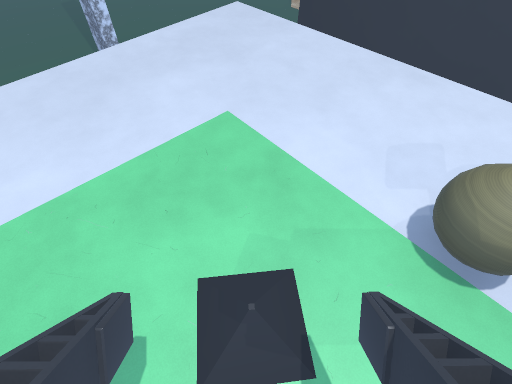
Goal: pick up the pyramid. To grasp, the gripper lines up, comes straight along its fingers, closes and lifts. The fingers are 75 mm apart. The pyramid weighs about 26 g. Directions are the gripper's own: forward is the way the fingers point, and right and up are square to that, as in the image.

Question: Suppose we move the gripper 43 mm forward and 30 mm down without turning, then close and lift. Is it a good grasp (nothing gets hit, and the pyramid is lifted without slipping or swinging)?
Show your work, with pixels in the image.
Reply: Open fingertips: (170, 321) and (324, 321)
Their height above the table: 13 mm
Way in: clear.
The fingers overlap it by 10 mm from their tips.
They meet a corner or a slope.
That's too steep for friction to hold.
Answer: No.
